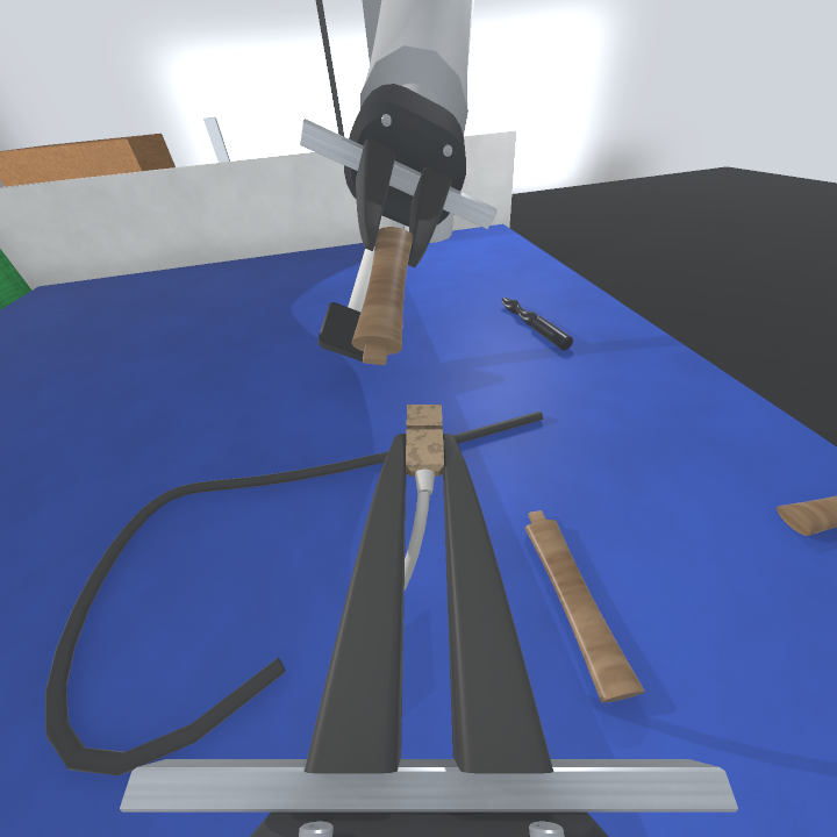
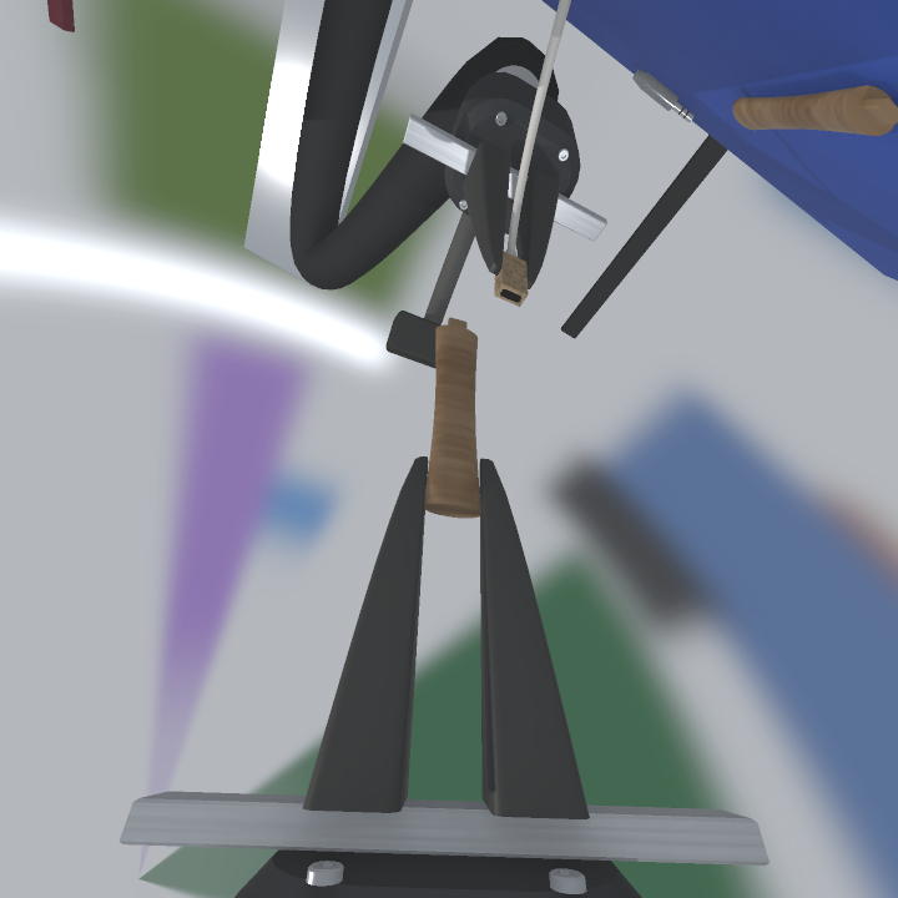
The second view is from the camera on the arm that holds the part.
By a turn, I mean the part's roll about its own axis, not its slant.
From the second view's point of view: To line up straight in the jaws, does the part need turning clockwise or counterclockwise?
counterclockwise
